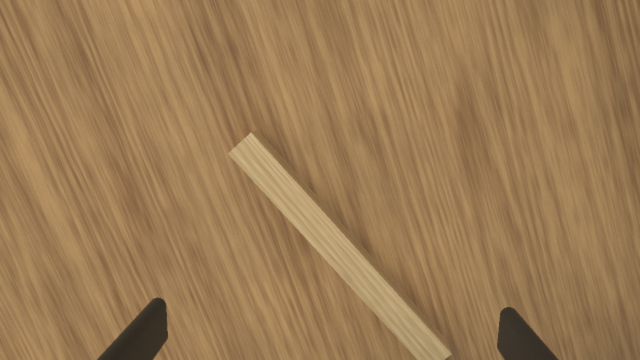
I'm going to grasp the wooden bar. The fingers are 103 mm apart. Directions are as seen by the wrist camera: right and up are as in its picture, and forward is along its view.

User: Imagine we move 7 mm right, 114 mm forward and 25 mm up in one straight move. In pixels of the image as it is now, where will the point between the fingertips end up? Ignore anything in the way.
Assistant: (337, 215)

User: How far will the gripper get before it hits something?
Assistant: About 108 mm

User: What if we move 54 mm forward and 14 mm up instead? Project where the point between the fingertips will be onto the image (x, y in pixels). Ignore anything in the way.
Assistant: (327, 251)
